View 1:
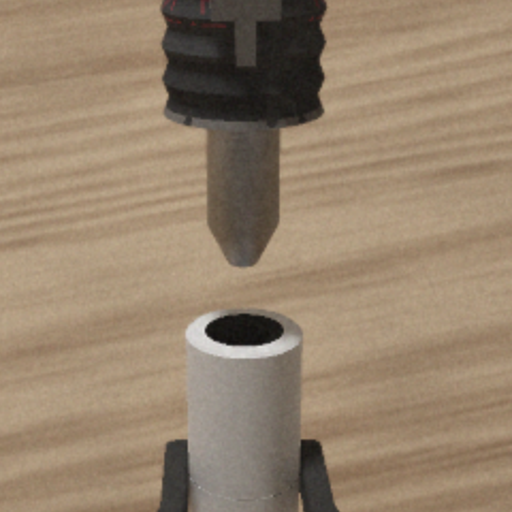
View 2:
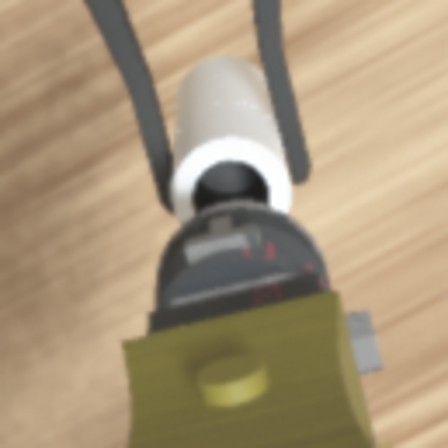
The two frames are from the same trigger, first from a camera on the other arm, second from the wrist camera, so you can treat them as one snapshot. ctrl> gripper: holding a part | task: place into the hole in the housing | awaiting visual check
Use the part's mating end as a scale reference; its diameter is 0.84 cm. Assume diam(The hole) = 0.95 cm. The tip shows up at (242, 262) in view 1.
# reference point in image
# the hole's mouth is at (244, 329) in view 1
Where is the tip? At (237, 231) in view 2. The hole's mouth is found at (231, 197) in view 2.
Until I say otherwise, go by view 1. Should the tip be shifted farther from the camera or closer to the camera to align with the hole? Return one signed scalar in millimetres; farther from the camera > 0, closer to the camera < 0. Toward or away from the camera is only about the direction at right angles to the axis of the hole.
-2

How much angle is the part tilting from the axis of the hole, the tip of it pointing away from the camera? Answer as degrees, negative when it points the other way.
0.0

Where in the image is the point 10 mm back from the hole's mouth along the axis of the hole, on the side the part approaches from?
(244, 251)

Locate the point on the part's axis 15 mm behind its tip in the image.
(243, 138)

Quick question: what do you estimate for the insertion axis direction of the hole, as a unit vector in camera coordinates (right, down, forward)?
[0.02, 0.93, 0.37]

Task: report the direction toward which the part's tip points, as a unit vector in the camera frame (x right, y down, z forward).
[0.02, 0.93, 0.37]

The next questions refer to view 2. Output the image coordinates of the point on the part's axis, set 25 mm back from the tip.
(243, 307)

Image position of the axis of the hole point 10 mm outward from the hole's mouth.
(233, 222)

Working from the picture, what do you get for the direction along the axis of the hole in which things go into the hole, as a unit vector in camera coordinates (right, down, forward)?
[0.05, -0.30, 0.95]

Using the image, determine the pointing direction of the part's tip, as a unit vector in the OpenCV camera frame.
[0.06, -0.30, 0.95]

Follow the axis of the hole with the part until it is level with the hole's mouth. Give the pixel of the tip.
(235, 211)

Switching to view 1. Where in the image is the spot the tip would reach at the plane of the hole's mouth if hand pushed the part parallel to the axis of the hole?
(242, 323)

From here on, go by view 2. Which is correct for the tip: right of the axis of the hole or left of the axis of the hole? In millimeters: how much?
0 mm

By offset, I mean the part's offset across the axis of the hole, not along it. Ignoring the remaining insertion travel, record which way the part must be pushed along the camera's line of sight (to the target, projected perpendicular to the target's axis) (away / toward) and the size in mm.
Toward, 2 mm

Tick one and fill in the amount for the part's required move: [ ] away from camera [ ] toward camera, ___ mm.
Toward camera, 2 mm
